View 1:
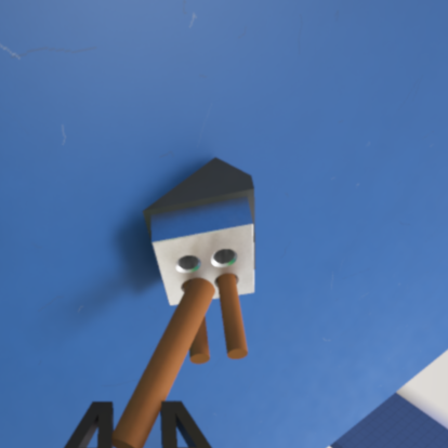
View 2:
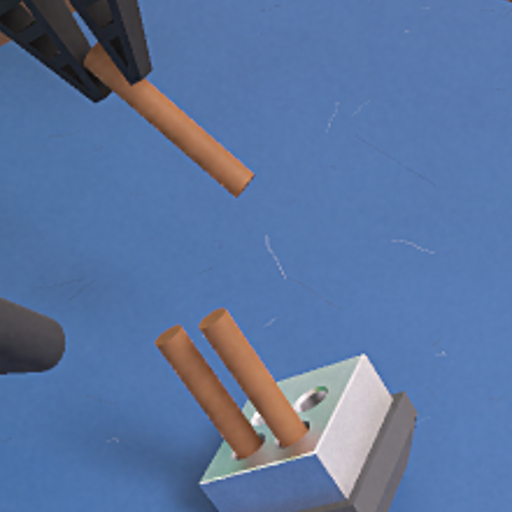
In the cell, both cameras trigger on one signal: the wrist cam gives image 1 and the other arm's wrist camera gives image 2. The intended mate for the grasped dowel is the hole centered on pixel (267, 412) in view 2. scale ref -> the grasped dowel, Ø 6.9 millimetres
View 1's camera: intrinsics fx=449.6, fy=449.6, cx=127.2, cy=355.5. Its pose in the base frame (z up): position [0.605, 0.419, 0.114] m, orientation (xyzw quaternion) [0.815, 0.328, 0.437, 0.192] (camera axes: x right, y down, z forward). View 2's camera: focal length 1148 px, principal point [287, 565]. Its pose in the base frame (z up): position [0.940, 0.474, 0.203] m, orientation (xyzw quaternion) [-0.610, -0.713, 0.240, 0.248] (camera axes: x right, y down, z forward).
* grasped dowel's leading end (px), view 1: [202, 287]
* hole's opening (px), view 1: [188, 264]
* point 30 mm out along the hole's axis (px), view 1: [194, 333]
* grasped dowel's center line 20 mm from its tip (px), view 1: [171, 350]
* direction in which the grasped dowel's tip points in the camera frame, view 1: [0.42, -0.78, 0.46]
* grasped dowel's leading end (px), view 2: [245, 186]
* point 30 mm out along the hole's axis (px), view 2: [197, 310]
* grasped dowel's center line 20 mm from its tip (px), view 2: [179, 128]
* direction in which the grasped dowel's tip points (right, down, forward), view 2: [0.77, 0.62, 0.15]
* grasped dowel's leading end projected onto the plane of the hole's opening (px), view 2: [330, 322]
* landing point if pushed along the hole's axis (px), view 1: [190, 182]

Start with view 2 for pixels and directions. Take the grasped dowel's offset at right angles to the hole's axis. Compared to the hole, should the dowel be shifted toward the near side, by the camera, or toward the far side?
Toward the near side, 24 mm.

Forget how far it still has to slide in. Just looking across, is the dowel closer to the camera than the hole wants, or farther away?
farther away

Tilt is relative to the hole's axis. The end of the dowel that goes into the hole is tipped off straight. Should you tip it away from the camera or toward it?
away

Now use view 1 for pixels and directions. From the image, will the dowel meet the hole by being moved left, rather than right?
Yes

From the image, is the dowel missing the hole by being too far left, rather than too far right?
No
